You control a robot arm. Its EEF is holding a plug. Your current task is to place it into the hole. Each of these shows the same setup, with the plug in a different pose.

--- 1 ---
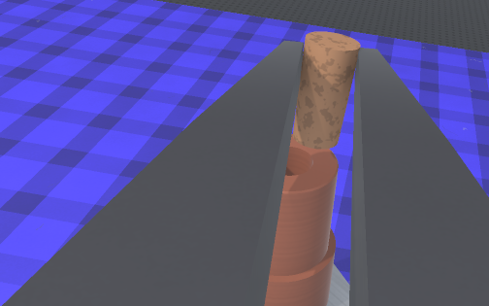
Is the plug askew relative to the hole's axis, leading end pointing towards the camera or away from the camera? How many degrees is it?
Towards, 5°
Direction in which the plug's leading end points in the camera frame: [-0.18, 0.93, 0.32]

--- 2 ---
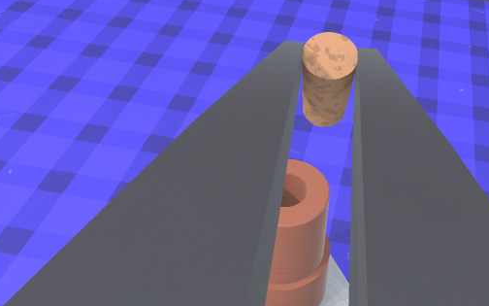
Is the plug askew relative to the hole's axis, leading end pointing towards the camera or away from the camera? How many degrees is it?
Away, 22°
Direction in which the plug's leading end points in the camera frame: [-0.11, 0.55, 0.83]
